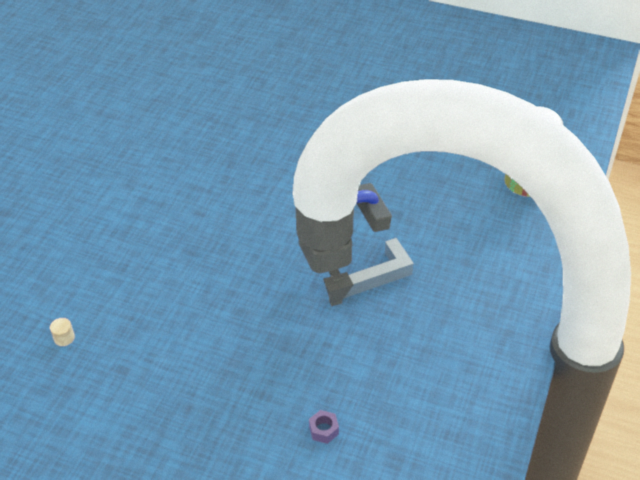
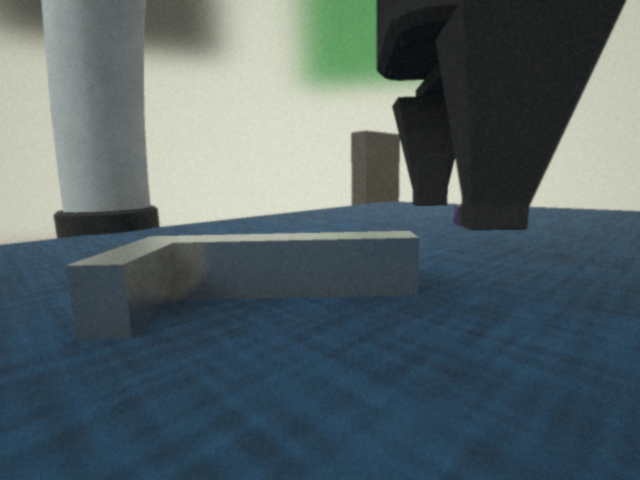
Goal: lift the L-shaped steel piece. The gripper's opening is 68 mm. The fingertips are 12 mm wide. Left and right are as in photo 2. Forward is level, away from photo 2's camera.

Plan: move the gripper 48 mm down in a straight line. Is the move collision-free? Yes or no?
No
